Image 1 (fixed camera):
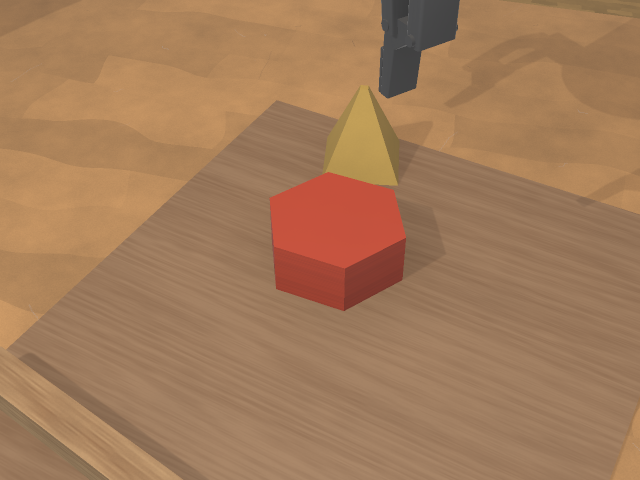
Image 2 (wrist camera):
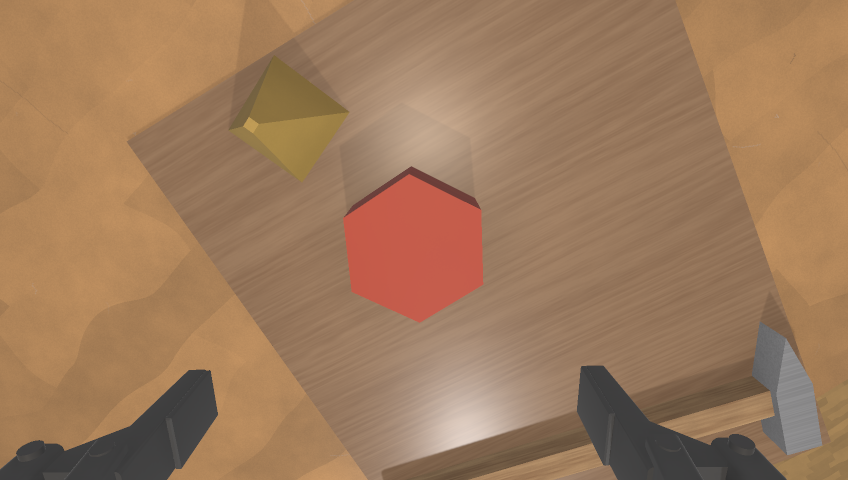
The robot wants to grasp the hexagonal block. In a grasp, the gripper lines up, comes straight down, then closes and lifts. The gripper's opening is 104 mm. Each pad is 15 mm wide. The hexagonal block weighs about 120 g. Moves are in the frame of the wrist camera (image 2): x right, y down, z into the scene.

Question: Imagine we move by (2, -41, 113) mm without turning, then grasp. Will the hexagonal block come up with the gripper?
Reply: Yes
